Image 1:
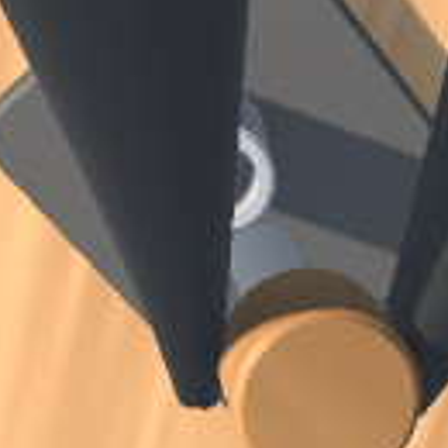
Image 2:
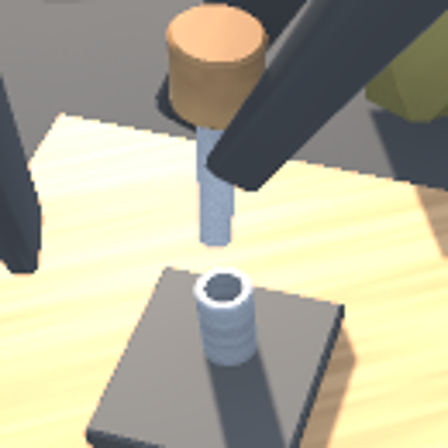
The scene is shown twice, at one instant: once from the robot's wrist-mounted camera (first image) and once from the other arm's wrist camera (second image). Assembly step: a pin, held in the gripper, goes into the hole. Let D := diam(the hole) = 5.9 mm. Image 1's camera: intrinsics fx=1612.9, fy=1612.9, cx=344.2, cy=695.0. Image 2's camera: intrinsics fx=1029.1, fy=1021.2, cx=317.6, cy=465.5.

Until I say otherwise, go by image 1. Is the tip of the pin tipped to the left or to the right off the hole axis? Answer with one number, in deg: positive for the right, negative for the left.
-4
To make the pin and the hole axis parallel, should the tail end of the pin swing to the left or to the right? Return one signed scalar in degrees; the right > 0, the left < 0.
-4
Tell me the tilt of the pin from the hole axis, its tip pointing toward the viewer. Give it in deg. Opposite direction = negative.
-3
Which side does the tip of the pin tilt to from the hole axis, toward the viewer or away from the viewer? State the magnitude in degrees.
Away, 3°
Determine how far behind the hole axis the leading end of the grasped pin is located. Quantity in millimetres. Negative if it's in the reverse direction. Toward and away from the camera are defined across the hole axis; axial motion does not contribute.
+1.8
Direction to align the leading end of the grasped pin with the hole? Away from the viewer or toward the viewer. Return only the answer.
Toward
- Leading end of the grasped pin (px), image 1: x=260, y=255
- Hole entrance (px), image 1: x=221, y=181
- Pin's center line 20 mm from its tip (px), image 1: x=298, y=340
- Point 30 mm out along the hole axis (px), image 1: x=243, y=319
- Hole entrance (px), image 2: x=223, y=287
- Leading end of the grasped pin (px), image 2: x=215, y=235
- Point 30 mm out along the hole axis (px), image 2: x=205, y=127
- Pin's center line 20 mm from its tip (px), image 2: x=216, y=119
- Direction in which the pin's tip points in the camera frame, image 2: [-0.09, 0.52, 0.85]
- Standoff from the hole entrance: 13.6 mm
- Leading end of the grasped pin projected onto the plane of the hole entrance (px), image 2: x=222, y=300
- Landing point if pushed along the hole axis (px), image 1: x=248, y=199
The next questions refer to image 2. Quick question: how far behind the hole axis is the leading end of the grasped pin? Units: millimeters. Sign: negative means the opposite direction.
-2.6
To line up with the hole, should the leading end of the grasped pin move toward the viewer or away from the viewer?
Away
